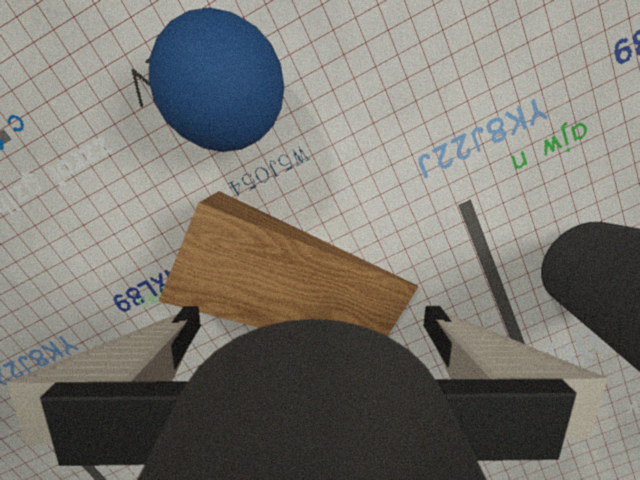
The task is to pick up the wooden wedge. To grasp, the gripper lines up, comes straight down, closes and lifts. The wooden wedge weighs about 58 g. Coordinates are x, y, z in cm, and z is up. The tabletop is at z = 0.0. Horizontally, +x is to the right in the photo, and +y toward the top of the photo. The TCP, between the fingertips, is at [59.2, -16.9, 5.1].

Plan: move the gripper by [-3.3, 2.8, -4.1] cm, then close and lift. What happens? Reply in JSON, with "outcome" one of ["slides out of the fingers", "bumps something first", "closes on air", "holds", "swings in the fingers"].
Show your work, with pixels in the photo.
Open fingertips: [150, 220] and [332, 220]
Their height above the table: 1.0 cm
Way in: clear.
The fingers overlap it by 2.1 cm from their tips.
They meet a corner or a slope.
That's too steep for friction to hold.
Answer: {"outcome": "slides out of the fingers"}

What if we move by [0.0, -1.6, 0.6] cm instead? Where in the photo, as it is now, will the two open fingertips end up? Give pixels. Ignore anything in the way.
[199, 362] and [424, 361]

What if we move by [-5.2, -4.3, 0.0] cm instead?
[85, 410] and [291, 408]
